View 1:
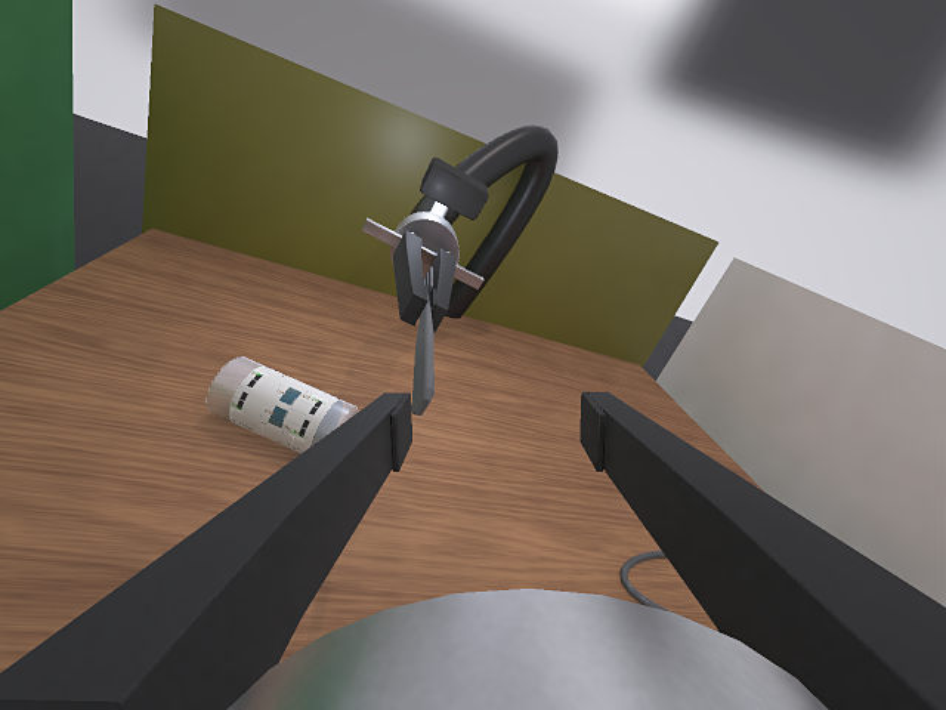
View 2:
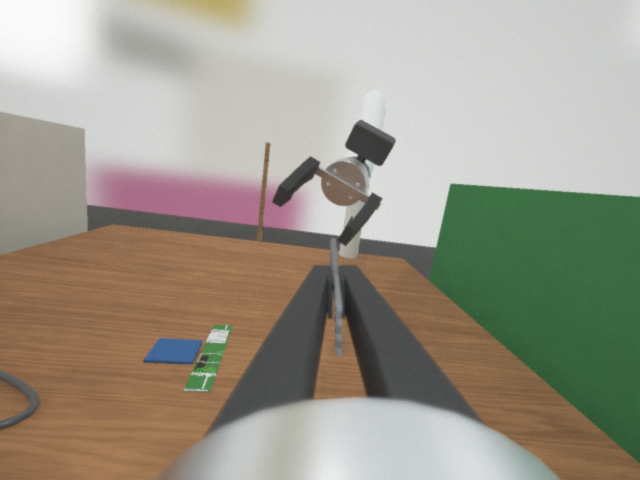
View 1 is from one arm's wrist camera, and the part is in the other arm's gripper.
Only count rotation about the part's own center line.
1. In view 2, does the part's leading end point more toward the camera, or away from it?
away
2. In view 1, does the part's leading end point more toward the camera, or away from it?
toward
